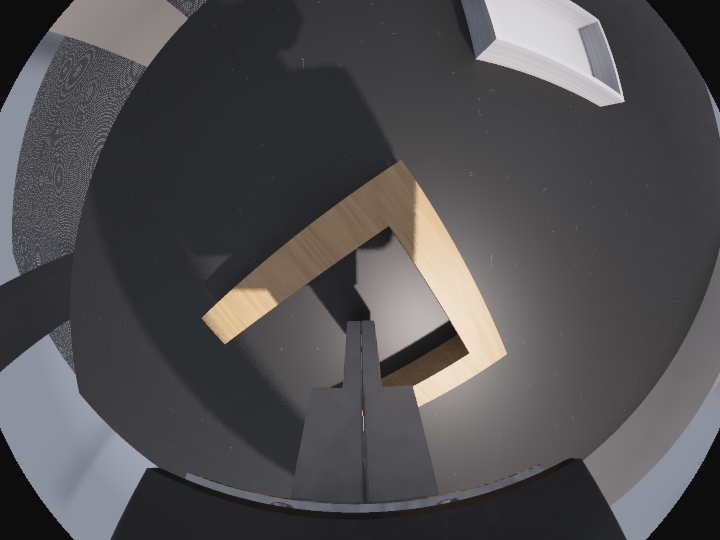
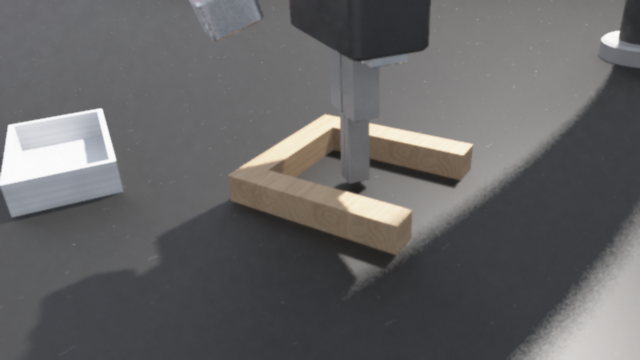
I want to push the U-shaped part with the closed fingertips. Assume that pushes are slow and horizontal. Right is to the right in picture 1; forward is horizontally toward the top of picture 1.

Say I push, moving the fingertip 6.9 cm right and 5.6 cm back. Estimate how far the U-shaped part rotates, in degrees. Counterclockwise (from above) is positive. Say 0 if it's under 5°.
10

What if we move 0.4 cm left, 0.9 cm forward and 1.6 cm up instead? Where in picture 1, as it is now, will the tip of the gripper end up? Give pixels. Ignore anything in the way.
(352, 334)

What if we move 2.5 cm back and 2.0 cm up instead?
(361, 389)
